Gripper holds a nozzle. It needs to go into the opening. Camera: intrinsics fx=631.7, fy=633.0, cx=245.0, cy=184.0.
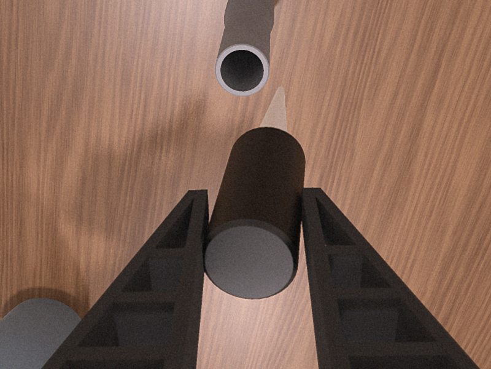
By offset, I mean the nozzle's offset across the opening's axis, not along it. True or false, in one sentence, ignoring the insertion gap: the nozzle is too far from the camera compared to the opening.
True, it is too far from the camera.
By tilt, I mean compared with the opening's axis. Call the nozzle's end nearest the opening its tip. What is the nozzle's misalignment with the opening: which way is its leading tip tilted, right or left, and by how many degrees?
Right, 4 degrees
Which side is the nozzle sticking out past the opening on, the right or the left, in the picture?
right
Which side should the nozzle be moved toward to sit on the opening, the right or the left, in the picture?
left
